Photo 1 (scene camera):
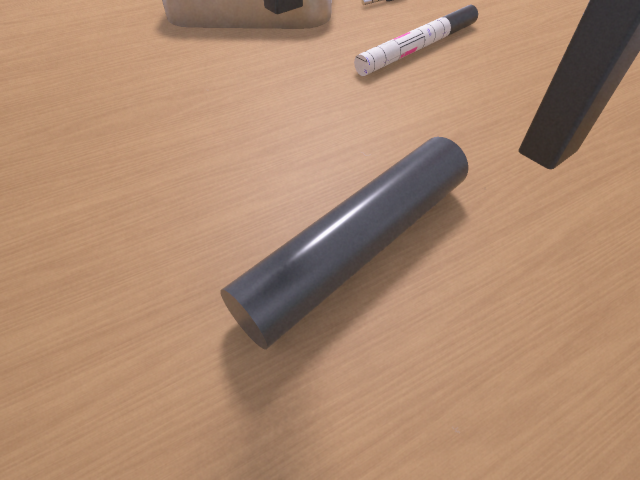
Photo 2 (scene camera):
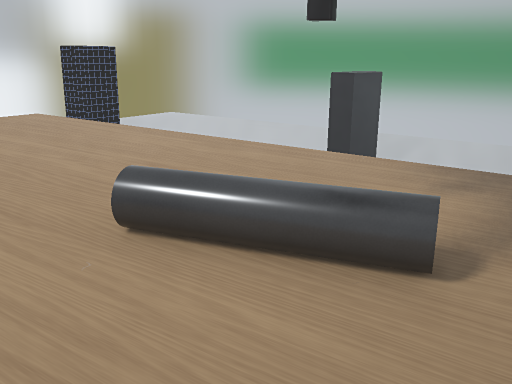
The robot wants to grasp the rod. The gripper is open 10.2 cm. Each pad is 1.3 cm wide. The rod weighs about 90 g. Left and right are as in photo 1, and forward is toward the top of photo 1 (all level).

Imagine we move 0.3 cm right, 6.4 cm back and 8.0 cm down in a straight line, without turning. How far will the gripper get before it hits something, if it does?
About 8.9 cm
